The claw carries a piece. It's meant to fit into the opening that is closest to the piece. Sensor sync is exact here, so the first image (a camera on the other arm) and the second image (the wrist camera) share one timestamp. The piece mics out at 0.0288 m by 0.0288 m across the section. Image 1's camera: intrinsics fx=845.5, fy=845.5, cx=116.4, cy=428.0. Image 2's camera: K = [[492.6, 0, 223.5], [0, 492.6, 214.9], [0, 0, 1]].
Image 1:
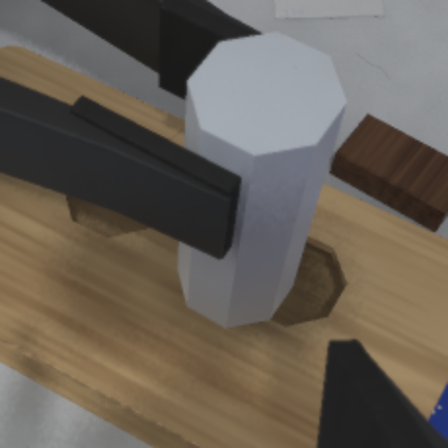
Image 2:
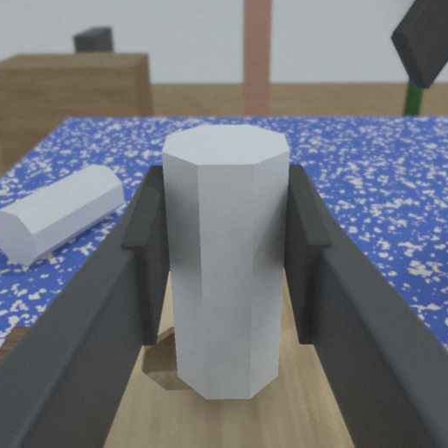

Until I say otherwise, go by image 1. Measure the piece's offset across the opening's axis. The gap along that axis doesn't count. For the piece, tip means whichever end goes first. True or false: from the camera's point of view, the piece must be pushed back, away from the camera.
True

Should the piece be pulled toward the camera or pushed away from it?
pushed

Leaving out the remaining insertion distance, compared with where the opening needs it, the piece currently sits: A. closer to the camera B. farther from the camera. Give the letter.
A

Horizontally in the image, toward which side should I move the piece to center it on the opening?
The right.

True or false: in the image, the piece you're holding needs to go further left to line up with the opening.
False
